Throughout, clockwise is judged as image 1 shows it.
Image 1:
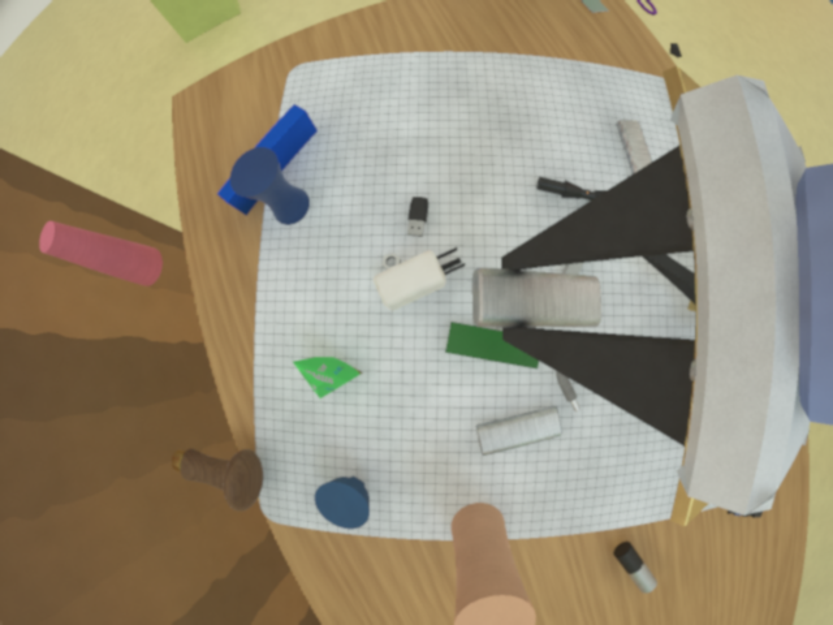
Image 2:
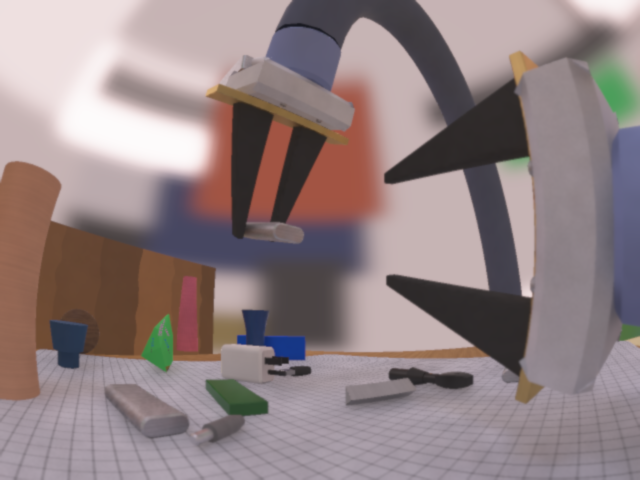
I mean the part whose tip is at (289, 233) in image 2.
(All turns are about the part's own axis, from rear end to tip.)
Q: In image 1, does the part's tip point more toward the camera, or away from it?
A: Away
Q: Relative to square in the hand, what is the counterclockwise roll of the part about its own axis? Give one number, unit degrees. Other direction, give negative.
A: +6
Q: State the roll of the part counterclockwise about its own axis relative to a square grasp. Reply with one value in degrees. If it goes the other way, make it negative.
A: +6
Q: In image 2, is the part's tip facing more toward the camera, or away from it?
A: Toward
